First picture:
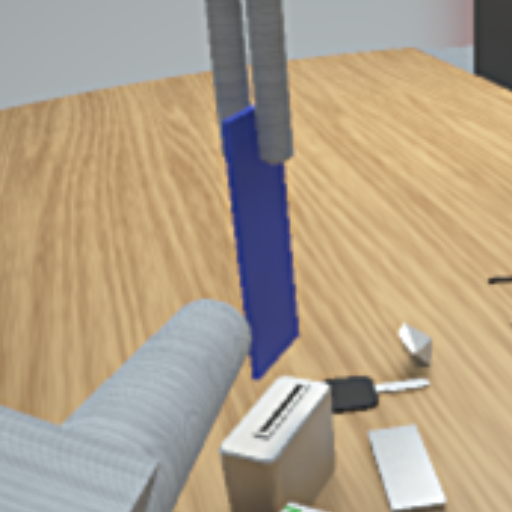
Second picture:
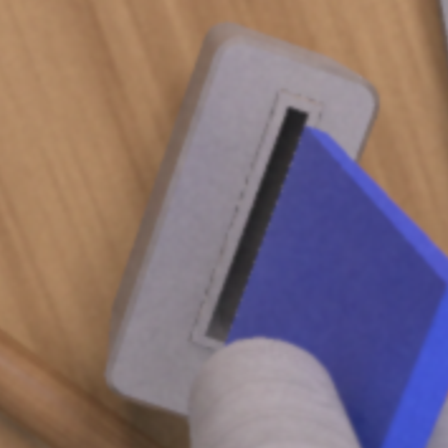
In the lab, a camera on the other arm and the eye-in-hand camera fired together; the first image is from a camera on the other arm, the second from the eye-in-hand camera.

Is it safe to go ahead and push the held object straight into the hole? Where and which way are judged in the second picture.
Yes. It's lined up and straight, so slide it straight in.
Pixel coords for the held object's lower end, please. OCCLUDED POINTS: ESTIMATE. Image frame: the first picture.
[277, 357]
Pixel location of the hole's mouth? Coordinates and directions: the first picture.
[282, 407]
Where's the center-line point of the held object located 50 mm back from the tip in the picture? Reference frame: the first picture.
[264, 236]
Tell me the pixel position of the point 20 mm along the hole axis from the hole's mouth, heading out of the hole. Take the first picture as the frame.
[277, 364]
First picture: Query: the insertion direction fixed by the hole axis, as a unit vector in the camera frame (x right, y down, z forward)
[0.05, 0.82, 0.58]
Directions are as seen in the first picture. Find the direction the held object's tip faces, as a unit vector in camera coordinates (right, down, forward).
[0.05, 0.82, 0.58]
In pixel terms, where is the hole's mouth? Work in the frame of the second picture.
[255, 227]
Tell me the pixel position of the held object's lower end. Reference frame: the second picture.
[268, 257]
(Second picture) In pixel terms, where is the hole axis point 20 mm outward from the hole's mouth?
[266, 253]
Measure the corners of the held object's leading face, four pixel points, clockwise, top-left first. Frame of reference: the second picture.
[305, 125], [326, 132], [233, 383], [213, 376]
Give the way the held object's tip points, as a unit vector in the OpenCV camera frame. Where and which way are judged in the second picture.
[-0.01, -0.30, 0.95]
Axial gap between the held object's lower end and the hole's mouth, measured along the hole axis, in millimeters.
23.2 mm
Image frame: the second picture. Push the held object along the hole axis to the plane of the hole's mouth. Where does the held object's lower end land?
[256, 226]
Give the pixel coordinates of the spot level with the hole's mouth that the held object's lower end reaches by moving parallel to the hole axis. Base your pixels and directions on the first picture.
[282, 407]
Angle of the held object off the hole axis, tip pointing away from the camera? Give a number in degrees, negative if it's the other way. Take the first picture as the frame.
0
